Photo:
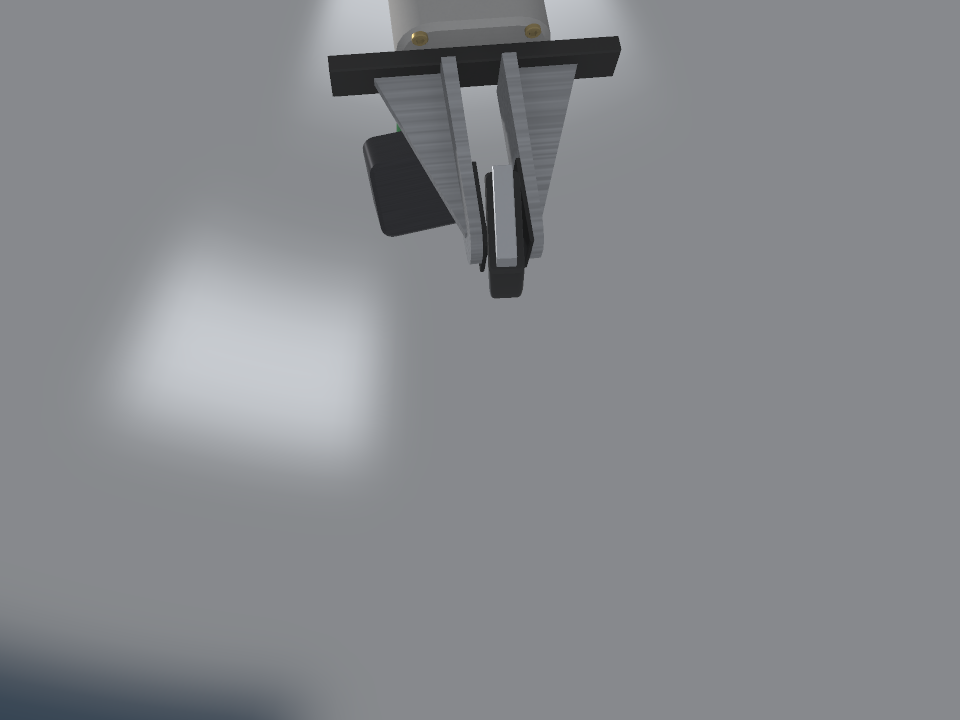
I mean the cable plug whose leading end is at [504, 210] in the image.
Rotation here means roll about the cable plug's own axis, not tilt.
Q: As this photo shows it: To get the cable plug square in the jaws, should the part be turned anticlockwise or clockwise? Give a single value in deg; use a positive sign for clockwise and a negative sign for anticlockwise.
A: -5

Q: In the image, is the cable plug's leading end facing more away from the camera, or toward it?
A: toward
